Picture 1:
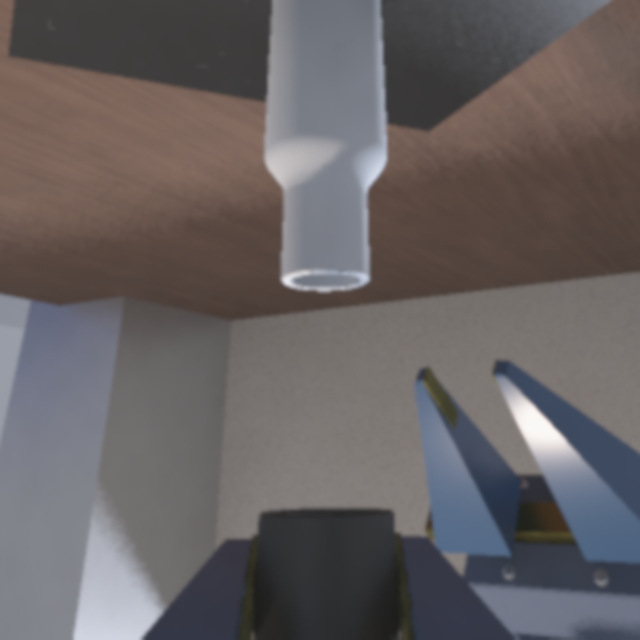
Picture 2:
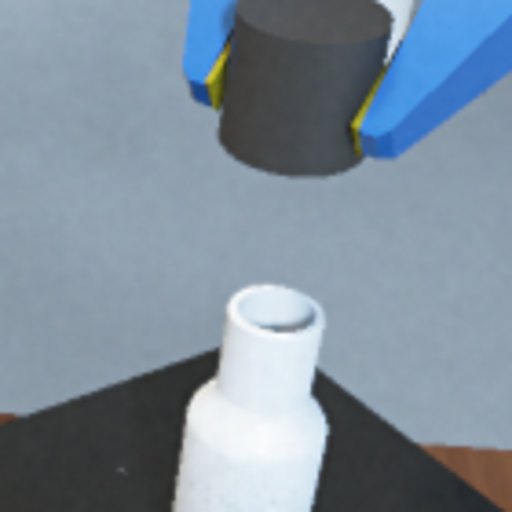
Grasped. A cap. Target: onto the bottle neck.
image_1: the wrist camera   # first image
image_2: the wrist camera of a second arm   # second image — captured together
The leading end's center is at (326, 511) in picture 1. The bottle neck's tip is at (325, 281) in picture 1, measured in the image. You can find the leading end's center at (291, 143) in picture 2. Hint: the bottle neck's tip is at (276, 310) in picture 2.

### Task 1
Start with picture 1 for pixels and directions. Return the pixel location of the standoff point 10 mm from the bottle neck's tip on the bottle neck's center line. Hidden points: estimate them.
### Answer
(325, 349)
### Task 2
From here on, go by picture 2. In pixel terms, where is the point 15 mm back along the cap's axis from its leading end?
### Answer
(309, 38)
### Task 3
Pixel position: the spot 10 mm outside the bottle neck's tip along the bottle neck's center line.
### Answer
(286, 253)
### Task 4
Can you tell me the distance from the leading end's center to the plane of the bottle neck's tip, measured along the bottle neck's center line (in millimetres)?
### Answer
30.5 mm
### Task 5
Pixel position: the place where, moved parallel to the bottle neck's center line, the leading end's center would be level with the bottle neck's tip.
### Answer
(259, 330)
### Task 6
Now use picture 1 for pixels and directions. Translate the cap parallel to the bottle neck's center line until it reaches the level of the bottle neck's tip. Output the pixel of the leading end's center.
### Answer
(327, 289)
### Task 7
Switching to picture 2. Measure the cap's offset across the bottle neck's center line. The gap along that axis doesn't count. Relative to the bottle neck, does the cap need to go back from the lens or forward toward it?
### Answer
Back from the lens, 6.0 mm.
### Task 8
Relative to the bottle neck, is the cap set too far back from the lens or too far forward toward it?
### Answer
Too far forward toward the lens, 6.0 mm.
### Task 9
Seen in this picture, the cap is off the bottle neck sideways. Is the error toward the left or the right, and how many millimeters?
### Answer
Toward the left, 2.0 mm
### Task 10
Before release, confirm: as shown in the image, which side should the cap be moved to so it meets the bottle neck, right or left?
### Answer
Right
